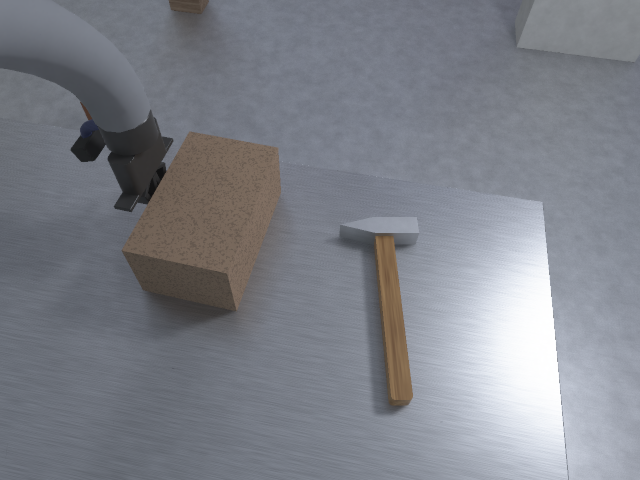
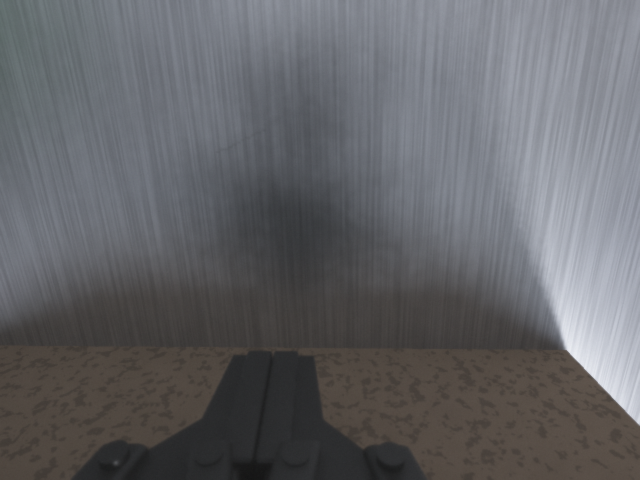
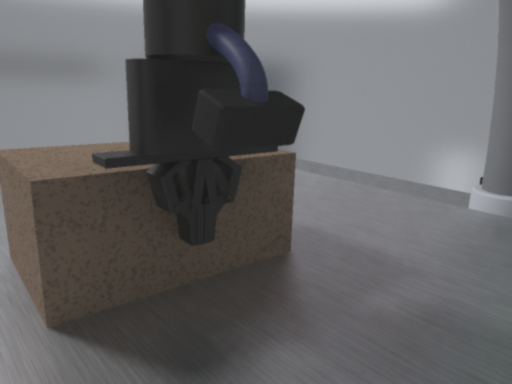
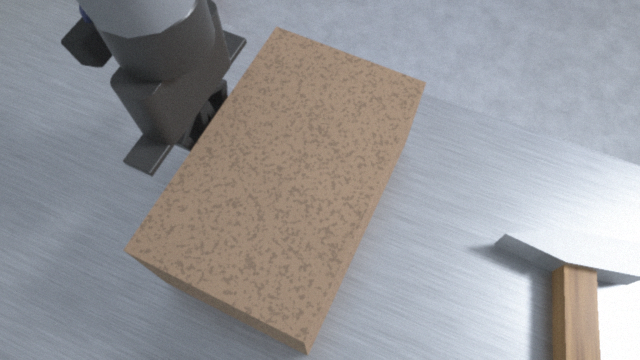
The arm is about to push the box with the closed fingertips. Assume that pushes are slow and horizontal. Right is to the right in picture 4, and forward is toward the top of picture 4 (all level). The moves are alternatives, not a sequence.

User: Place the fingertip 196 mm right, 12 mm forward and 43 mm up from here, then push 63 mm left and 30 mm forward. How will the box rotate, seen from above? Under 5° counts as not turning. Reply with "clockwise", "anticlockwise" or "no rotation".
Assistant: anticlockwise

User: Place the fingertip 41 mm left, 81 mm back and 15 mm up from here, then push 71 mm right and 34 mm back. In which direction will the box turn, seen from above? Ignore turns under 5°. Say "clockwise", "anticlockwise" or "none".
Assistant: anticlockwise

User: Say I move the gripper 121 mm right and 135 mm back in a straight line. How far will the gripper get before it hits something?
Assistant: About 7 mm

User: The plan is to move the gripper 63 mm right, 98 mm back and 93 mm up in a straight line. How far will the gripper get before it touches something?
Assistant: About 10 mm
